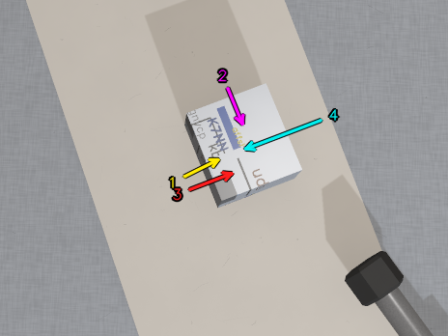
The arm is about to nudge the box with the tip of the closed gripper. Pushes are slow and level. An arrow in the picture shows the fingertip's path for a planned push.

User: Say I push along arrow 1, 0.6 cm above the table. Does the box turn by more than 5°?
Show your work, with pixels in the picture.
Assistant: The push goes from (184, 176) to (218, 159).
In the picture, it goes mostly right.
The center of mass is at (241, 146). Projected to the push's height, it's at (239, 150).
The push's line passes through the center of mass.
Pushing right, through the center of mass, slides it with almost no turn.
Answer: No.
